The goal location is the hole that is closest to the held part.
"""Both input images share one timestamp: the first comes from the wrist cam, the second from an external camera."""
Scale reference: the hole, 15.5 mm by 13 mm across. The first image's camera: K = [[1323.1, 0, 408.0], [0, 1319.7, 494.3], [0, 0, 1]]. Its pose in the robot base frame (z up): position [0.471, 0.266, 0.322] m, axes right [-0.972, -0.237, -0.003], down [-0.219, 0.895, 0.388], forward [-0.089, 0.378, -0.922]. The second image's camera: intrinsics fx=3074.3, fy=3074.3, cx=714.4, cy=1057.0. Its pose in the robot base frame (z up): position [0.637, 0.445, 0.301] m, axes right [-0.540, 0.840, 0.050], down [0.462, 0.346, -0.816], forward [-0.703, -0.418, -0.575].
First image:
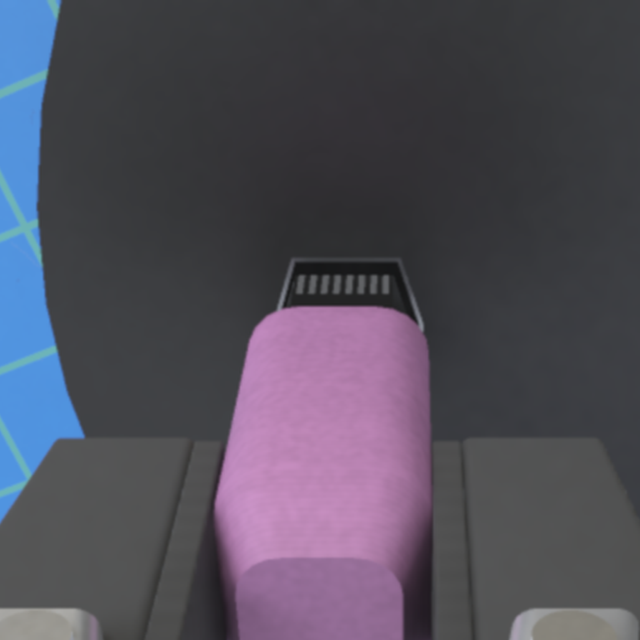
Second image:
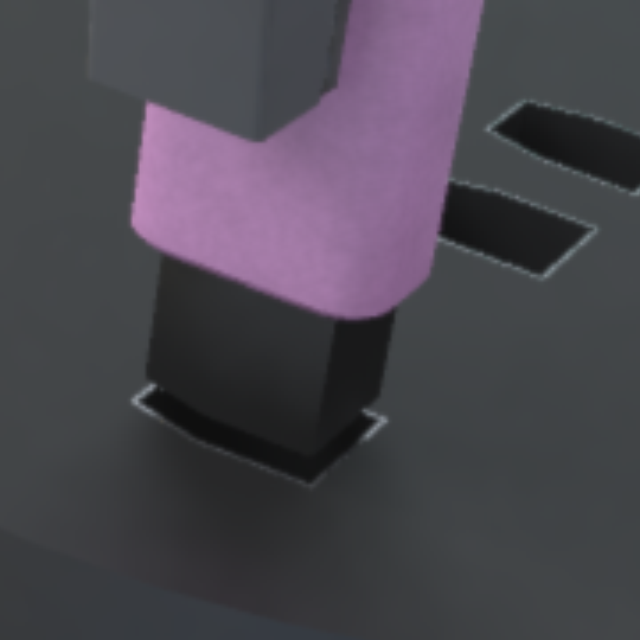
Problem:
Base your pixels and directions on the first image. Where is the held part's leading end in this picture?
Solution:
[346, 348]
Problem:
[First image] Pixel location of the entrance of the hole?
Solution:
[348, 339]
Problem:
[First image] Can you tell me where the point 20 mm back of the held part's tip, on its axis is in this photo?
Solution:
[336, 468]
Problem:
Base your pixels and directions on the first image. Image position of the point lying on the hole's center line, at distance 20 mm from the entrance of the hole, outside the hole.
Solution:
[338, 454]
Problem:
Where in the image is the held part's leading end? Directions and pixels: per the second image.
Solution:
[257, 394]
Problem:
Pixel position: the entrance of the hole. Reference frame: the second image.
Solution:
[255, 415]
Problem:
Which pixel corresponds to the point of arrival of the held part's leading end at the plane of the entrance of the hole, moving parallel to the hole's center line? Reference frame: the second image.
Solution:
[254, 416]
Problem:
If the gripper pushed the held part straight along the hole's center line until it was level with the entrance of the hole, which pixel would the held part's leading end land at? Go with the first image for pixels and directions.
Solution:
[347, 339]
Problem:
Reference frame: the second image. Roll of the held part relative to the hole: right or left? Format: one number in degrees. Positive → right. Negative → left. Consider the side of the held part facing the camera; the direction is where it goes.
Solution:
0.0
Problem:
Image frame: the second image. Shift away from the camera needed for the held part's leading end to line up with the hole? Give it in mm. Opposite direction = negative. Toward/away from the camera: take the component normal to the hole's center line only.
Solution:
0.1
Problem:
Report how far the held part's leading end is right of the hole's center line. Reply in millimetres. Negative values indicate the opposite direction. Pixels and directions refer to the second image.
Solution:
0.0
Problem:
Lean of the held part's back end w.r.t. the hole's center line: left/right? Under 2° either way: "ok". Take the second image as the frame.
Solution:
ok
